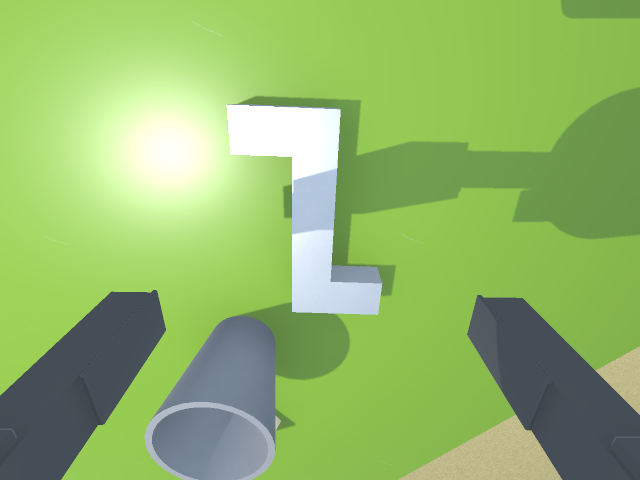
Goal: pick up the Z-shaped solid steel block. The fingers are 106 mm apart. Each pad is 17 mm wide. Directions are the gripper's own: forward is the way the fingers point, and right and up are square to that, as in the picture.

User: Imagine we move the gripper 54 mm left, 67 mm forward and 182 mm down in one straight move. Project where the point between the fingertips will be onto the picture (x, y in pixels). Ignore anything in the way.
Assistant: (245, 451)

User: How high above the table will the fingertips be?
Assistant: 21 mm

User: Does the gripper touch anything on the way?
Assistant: Yes

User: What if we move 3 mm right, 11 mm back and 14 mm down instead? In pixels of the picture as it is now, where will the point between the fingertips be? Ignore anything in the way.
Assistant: (326, 367)

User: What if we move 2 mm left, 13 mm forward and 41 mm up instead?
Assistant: (313, 185)

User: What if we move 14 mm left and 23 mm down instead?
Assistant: (280, 362)

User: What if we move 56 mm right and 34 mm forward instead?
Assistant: (445, 267)

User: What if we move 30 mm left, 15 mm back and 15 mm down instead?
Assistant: (223, 379)

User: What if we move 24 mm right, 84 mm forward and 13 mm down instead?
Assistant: (358, 245)

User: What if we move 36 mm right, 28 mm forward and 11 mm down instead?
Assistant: (399, 296)
